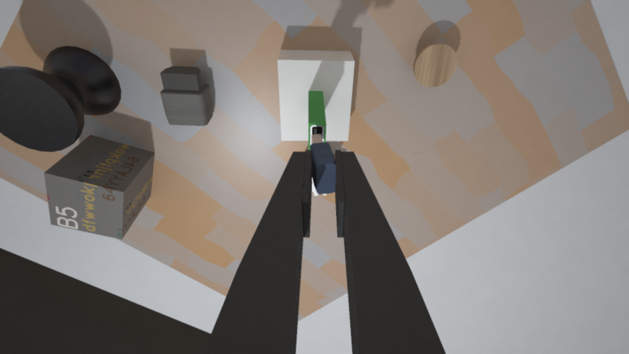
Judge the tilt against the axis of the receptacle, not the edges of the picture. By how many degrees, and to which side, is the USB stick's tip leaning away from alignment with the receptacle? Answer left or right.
7 degrees, left

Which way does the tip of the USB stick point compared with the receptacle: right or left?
Left

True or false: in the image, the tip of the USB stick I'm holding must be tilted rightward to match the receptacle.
True
